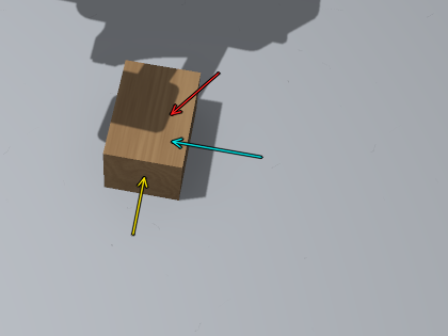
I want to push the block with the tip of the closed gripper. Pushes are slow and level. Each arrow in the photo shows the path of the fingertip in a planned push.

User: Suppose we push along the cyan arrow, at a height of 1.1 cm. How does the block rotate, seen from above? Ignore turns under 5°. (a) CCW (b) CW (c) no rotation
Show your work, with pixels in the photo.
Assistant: The push goes from [261, 157] to [172, 141].
In the photo, it goes mostly left.
The center of mass is at [152, 130]. Projected to the push's height, it's at [151, 137].
The push's line passes through the center of mass.
Pushing left, through the center of mass, slides it with almost no turn.
Answer: c
